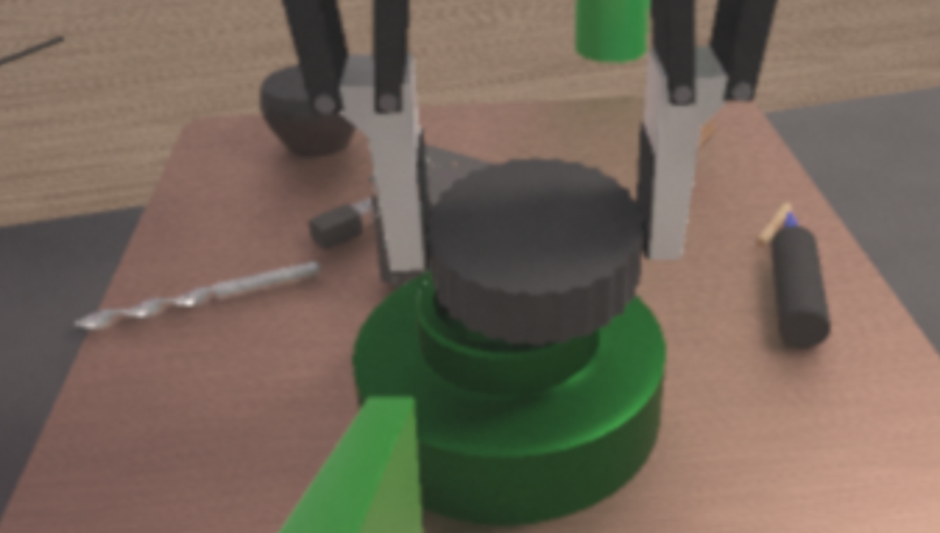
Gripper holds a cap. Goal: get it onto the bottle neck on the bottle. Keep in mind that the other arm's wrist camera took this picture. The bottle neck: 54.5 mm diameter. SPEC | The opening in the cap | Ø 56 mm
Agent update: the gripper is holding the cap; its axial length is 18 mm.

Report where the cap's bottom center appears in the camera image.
(537, 269)
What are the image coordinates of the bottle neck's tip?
(509, 296)
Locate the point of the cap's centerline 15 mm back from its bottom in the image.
(536, 228)
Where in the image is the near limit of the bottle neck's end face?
(508, 352)
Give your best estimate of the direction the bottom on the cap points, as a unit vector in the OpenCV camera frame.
[-0.01, 0.77, 0.64]
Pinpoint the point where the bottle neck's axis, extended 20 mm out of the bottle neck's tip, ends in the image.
(507, 238)
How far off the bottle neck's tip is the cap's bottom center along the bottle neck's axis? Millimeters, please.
10 mm
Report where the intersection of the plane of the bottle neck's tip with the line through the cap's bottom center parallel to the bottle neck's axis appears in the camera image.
(537, 297)
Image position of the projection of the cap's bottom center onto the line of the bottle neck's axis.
(508, 267)
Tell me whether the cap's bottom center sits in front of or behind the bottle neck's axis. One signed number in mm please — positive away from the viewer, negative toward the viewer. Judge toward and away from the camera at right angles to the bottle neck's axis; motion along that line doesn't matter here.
-1
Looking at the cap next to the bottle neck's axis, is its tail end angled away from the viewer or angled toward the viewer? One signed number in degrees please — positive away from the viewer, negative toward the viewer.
-7
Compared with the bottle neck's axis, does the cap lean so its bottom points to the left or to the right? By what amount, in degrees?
Right, 1 degree
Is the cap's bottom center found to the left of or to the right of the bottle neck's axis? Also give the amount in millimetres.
Right, 8 mm
